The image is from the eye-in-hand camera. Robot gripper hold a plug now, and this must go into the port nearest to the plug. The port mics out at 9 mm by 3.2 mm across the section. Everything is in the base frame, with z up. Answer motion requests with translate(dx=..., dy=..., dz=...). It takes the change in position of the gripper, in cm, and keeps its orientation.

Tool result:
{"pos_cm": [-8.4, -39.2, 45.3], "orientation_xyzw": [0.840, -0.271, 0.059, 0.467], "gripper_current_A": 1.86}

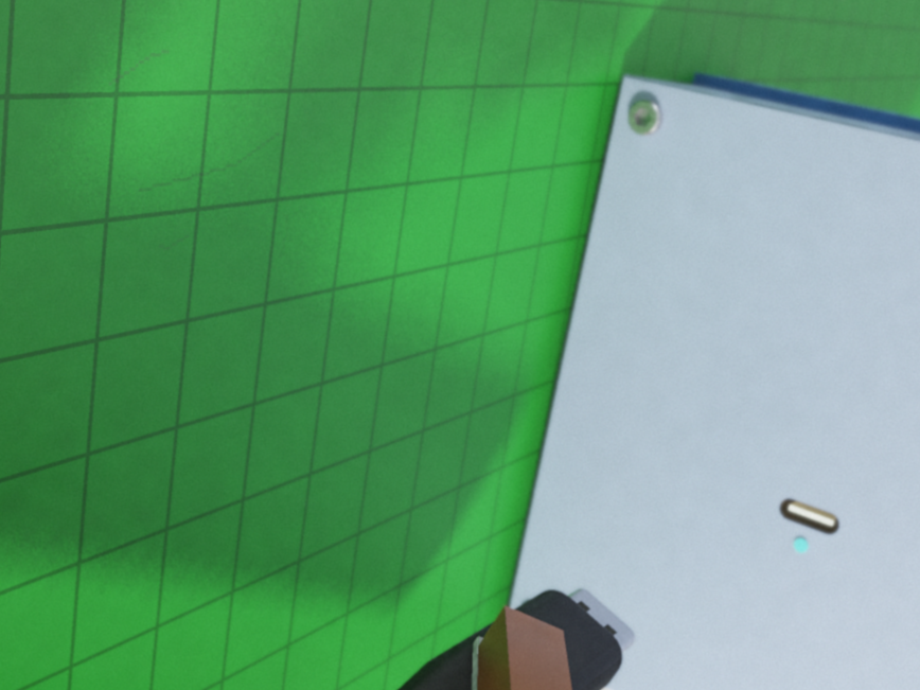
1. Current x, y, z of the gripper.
[-8.4, -39.2, 45.3]
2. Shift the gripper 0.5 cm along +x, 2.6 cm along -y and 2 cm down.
translate(dx=0.5, dy=-2.6, dz=-2.0)
